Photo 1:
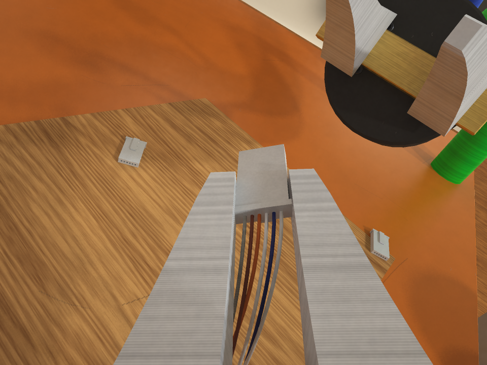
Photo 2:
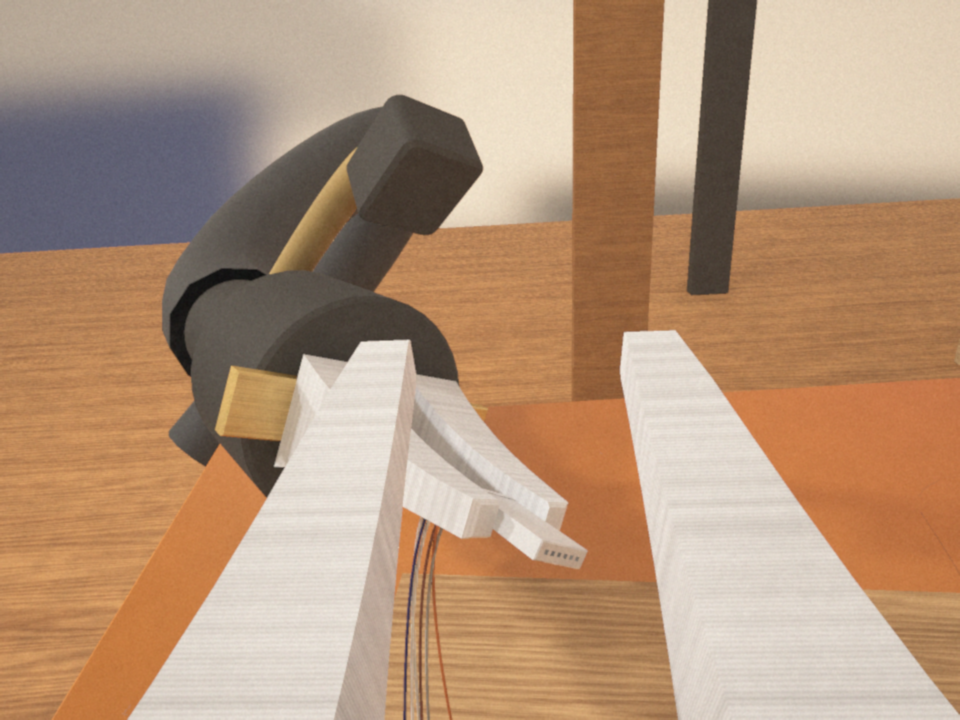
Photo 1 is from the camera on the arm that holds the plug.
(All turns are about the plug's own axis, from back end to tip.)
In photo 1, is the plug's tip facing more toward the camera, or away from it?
Away
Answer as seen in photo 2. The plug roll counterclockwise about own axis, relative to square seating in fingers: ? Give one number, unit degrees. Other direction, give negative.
-10
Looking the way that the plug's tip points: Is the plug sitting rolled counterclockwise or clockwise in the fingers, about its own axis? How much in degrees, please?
Counterclockwise, 10°
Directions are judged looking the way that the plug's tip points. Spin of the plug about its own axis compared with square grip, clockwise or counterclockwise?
Counterclockwise
